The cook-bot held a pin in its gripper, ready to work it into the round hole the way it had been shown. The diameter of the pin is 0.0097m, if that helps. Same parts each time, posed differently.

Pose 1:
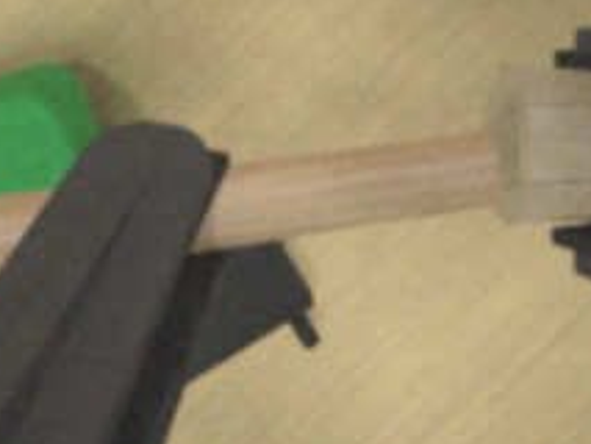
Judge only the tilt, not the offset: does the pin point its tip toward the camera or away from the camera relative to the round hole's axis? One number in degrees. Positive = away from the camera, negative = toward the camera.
-6
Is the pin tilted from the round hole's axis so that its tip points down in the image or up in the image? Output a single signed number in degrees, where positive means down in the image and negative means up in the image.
-6
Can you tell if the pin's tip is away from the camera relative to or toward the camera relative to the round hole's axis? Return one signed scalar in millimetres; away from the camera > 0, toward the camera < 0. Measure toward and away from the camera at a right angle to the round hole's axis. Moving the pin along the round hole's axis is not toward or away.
4
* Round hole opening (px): x=505, y=145
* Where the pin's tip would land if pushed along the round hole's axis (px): x=497, y=167

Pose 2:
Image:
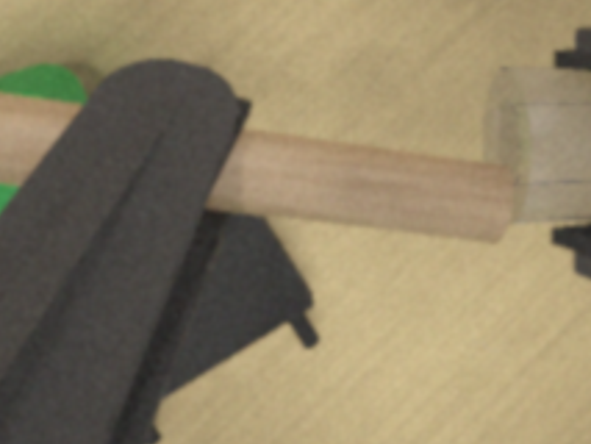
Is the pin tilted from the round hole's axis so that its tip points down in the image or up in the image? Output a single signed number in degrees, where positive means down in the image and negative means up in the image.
10
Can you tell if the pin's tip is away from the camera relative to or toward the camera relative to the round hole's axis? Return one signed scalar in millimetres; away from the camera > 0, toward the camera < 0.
0
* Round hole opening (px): x=505, y=145
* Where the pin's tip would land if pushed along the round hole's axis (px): x=507, y=203

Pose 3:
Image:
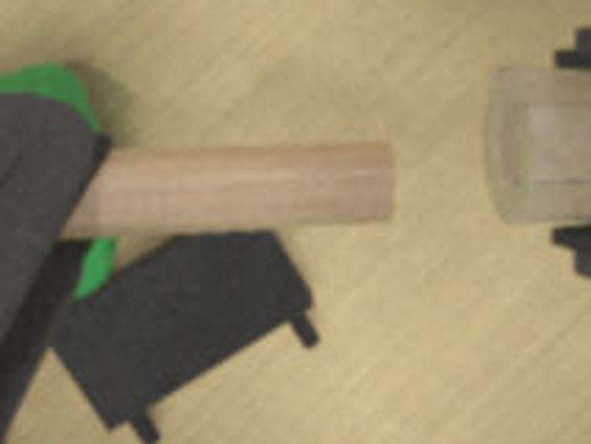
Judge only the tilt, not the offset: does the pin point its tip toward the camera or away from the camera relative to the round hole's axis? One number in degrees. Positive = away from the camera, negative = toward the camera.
0
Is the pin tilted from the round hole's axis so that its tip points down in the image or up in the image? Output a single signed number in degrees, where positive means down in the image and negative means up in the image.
0
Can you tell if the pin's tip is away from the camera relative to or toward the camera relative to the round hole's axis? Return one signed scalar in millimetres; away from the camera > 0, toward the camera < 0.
0
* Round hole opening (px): x=505, y=145
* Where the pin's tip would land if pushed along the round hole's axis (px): x=507, y=177

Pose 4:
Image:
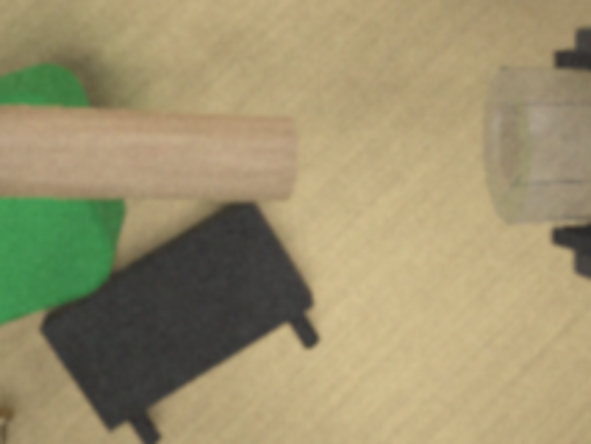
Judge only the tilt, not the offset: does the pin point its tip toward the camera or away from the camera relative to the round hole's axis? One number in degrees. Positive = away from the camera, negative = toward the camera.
4
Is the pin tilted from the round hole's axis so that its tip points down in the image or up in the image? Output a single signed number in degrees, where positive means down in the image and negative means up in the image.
4
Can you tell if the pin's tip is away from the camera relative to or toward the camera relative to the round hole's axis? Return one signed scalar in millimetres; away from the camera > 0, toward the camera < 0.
-3
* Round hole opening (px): x=505, y=145
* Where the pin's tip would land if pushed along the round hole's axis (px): x=514, y=151

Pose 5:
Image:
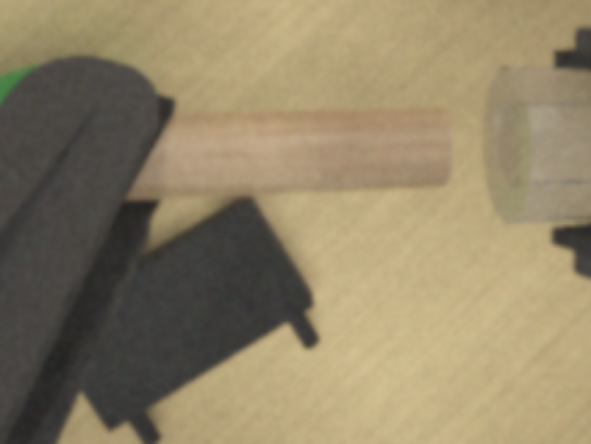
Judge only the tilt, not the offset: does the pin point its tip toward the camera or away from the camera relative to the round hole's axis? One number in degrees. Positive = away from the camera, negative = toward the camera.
0
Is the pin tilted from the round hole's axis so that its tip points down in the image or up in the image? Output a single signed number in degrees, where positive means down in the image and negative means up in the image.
0
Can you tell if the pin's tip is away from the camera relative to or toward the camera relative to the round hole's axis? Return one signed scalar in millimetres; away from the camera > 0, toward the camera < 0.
0
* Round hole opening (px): x=505, y=145
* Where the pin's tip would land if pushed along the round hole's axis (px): x=505, y=145

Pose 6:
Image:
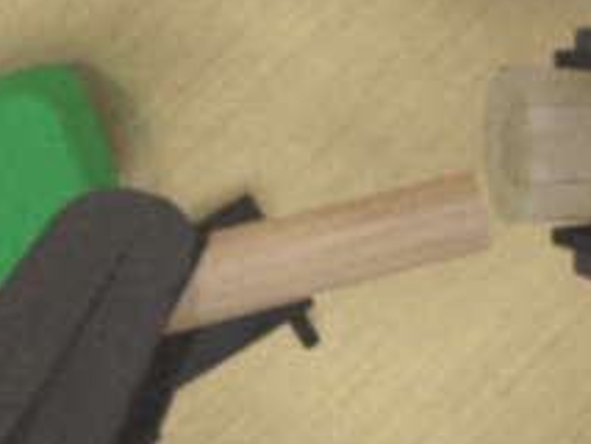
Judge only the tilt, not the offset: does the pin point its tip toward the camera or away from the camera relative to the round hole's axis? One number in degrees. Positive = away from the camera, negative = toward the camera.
-8
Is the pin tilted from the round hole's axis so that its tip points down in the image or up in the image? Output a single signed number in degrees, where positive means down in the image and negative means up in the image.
-11
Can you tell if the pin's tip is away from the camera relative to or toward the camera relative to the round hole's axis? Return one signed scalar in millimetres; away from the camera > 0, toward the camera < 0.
-6
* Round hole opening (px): x=505, y=145
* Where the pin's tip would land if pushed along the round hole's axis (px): x=522, y=207
